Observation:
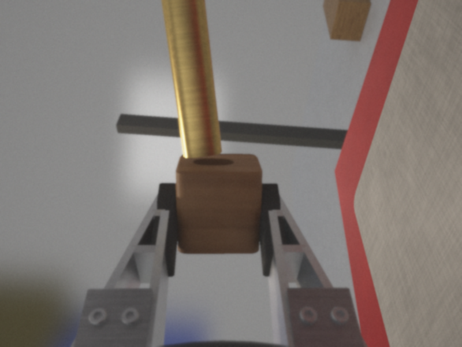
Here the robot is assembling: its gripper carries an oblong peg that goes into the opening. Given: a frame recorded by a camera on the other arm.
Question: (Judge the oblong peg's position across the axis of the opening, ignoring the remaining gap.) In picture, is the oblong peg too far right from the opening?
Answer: No
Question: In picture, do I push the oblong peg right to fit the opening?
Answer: Yes
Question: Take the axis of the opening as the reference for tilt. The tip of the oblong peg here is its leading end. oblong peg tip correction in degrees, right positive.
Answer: -7
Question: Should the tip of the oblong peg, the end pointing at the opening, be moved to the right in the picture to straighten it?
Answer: No
